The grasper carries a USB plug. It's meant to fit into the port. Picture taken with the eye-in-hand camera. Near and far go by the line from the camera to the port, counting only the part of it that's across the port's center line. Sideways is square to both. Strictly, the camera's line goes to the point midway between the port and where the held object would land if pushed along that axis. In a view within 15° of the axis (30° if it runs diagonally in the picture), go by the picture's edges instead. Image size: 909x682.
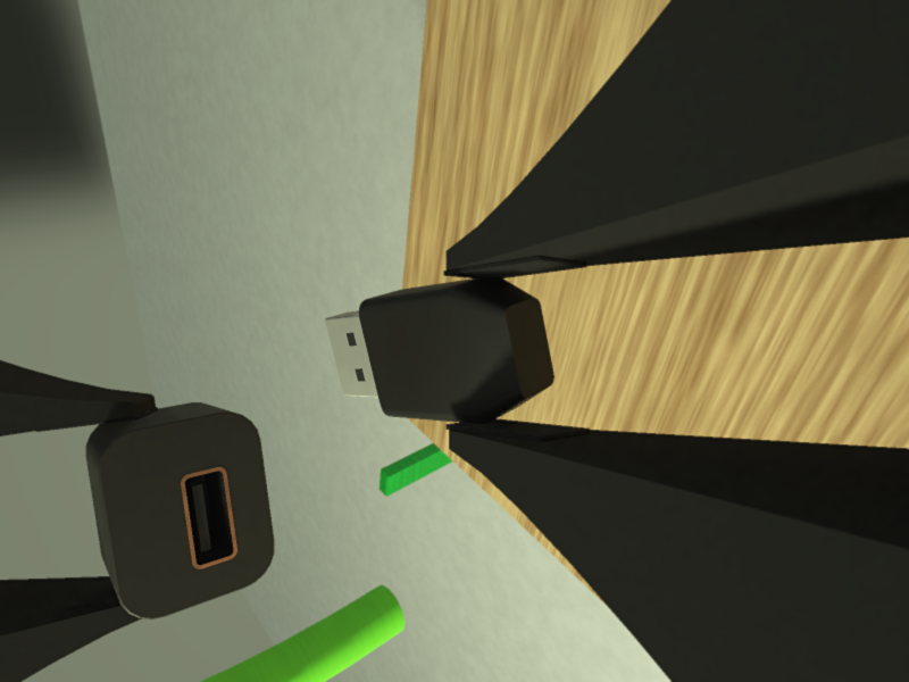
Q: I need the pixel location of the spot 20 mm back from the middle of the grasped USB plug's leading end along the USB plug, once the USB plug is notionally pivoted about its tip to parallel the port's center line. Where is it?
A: (415, 355)
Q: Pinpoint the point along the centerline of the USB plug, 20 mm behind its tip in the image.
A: (434, 350)
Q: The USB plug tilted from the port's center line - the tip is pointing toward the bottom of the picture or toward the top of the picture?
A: Down
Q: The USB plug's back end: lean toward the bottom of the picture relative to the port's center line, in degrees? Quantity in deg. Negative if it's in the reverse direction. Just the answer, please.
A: -5
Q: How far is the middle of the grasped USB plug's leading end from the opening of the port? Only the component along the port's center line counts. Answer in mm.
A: 7.0 mm
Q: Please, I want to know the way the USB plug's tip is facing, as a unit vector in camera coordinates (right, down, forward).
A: [-0.70, 0.03, 0.71]
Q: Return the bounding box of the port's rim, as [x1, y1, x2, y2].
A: [184, 469, 234, 566]
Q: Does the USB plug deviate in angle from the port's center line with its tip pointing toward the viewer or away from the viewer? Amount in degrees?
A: 8 deg toward
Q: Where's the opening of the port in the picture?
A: (209, 517)
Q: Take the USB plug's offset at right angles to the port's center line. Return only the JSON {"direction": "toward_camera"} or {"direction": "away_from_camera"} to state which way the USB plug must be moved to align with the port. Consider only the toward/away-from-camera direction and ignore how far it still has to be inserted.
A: {"direction": "toward_camera"}
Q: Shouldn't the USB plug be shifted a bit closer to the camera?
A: Yes
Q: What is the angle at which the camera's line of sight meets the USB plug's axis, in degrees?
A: 34
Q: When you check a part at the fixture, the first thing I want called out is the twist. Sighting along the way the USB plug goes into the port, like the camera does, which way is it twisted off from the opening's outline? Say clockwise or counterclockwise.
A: counterclockwise
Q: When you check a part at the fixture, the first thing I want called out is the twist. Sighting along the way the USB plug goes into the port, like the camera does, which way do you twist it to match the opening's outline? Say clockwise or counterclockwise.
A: clockwise
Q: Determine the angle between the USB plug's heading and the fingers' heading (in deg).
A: 3
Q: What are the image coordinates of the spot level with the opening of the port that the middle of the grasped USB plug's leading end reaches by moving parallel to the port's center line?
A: (326, 353)
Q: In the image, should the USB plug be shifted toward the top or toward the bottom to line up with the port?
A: Toward the bottom
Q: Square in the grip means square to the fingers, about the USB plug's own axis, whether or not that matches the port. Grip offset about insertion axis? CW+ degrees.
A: -15°
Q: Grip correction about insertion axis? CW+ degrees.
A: +15°
